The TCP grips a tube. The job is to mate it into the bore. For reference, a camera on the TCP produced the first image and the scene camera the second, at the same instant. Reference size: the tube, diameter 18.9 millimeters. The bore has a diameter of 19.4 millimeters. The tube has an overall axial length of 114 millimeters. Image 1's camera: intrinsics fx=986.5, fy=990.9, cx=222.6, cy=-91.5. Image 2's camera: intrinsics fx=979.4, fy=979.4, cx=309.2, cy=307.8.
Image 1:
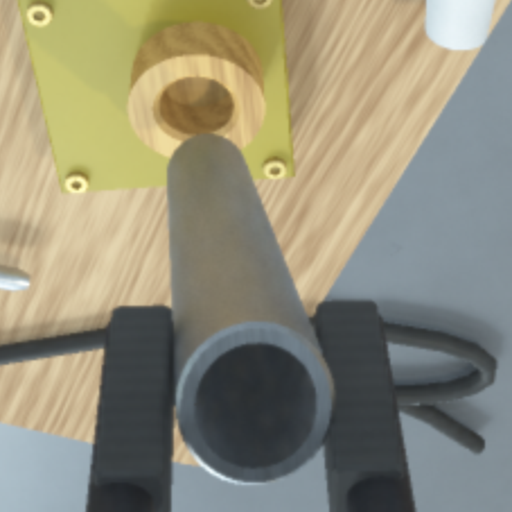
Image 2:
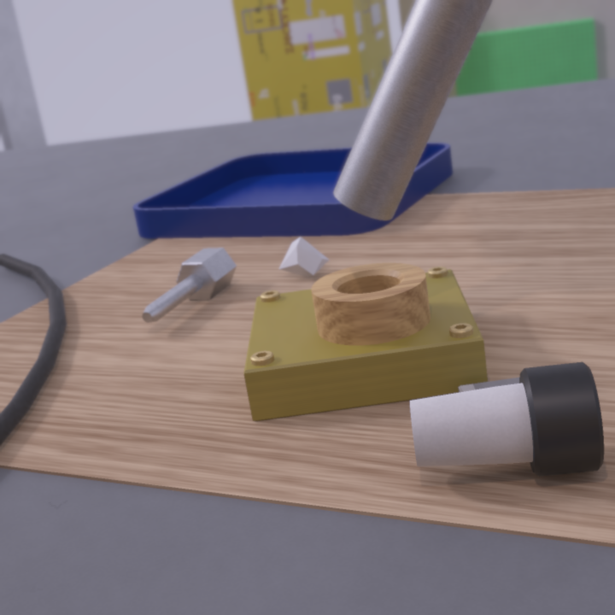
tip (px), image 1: [207, 174]
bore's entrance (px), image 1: [196, 110]
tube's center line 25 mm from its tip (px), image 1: [213, 203]
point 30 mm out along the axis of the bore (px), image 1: [194, 197]
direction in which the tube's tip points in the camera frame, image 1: [-0.07, 0.03, 1.00]
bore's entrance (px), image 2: [368, 281]
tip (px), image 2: [363, 204]
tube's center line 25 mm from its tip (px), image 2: [397, 126]
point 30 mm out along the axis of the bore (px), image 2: [354, 185]
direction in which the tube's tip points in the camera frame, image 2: [-0.37, 0.83, 0.41]
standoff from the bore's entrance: 25 mm
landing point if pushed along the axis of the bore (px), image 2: [374, 283]
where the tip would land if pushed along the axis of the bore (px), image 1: [208, 104]
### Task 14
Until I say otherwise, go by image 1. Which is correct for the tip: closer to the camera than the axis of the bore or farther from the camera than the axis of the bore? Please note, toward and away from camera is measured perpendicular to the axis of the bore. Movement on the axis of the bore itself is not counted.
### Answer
closer
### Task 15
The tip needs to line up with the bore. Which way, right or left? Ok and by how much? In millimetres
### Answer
3 mm left
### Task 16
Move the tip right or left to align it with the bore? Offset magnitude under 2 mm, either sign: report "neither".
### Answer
left
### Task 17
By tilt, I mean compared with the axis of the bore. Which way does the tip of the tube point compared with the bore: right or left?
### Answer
Left
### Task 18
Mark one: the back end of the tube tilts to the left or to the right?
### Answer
right
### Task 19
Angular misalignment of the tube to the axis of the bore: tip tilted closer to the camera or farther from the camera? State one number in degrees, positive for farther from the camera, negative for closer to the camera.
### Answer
+30.9
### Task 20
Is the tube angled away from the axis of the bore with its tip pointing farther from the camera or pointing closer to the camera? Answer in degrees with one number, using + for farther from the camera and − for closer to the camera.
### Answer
+30.9
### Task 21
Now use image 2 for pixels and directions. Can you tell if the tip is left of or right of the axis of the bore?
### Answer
right
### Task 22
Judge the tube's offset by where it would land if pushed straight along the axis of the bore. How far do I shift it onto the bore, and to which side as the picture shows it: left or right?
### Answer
2 mm to the left
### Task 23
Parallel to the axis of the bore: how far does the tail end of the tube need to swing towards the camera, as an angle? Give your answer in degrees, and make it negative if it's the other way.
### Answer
-6.7
